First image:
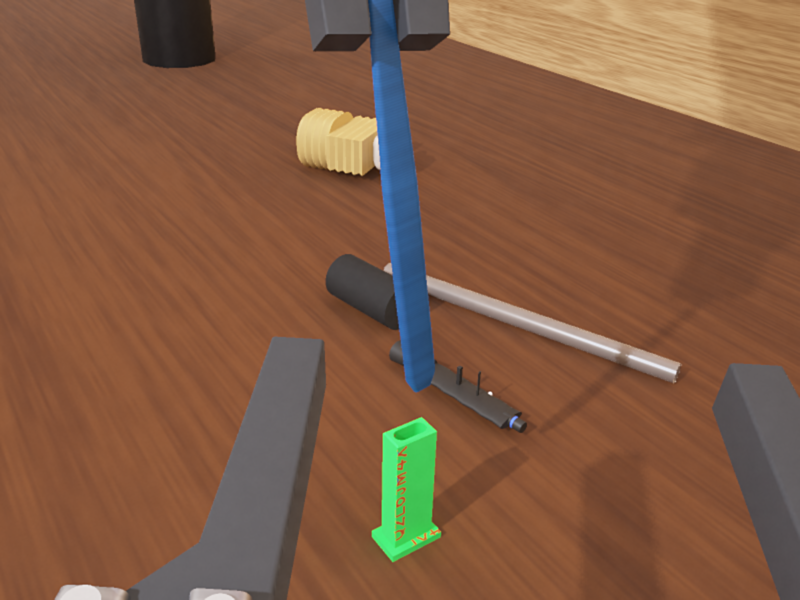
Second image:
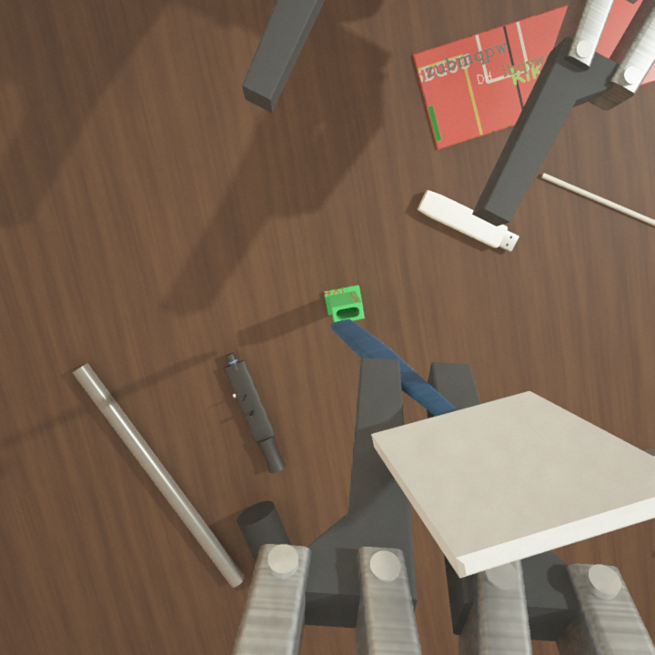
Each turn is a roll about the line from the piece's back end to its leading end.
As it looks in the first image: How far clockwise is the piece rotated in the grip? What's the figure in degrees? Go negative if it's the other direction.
-16
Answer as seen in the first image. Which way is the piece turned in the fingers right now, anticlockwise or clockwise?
anticlockwise
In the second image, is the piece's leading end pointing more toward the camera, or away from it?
away
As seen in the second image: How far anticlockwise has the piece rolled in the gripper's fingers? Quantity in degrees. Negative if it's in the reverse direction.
16
